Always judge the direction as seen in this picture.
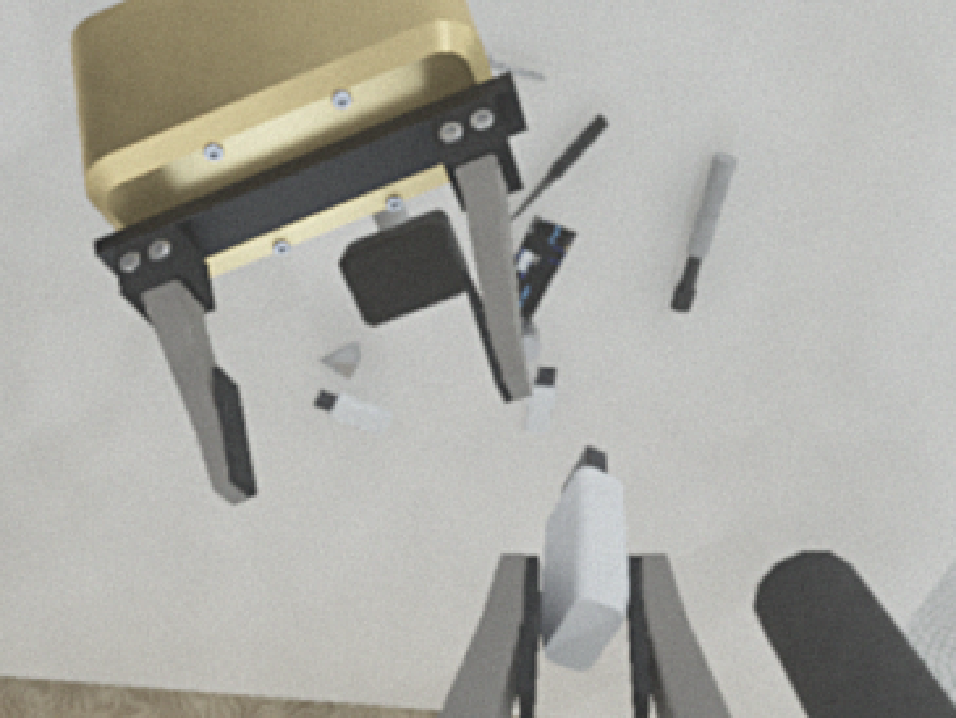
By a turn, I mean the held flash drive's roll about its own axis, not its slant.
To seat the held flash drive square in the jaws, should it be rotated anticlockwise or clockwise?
anticlockwise
